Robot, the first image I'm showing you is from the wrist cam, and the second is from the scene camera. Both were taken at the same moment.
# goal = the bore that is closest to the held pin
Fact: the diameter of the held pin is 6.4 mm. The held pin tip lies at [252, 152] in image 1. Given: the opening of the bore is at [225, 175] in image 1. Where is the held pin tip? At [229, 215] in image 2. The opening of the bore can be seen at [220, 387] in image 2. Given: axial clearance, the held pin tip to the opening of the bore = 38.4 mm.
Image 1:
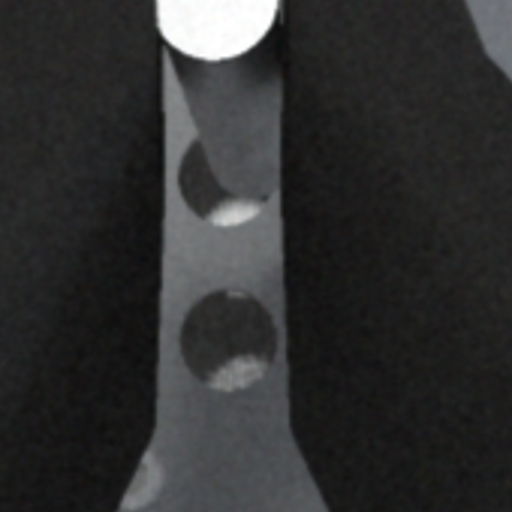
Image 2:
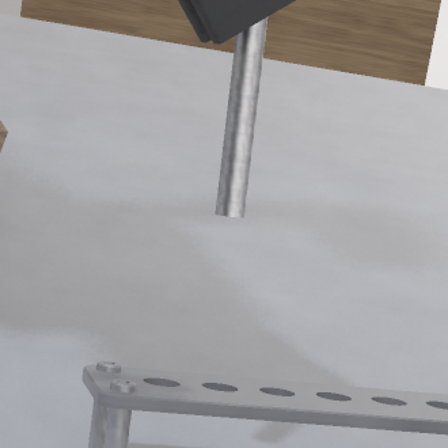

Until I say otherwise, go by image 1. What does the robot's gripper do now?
Swing the held pin's rear end 3° right, pivoting on its tip. Shift the held pin 2 mm left and 3 mm up in the image. Then push it straight in.
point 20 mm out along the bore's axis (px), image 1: [226, 141]
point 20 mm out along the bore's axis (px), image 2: [231, 298]
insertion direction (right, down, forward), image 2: [-0.13, 0.98, 0.17]
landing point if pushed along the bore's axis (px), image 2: [206, 387]
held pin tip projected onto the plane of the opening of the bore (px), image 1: [247, 216]
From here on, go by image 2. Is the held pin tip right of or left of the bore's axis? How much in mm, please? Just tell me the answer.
3 mm left
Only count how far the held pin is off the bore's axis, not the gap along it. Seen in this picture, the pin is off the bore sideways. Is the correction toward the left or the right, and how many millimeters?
Toward the right, 3 mm
